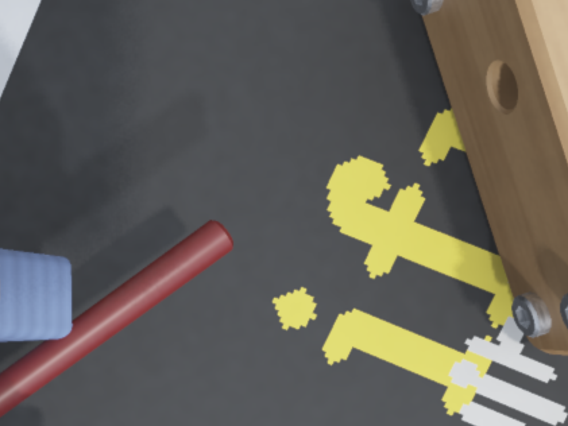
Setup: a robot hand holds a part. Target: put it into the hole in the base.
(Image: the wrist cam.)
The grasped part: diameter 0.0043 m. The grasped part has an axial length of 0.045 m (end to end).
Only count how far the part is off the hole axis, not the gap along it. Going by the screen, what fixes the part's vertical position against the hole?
Bring it higher
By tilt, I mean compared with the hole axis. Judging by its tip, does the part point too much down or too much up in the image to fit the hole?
up
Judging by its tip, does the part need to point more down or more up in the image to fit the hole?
down
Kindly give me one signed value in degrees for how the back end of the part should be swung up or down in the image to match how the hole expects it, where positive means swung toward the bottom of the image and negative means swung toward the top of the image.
-18°
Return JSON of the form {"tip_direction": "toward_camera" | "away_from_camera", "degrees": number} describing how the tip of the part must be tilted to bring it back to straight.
{"tip_direction": "toward_camera", "degrees": 5}
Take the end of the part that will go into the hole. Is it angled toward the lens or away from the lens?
Away from the lens
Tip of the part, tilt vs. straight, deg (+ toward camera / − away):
-5°
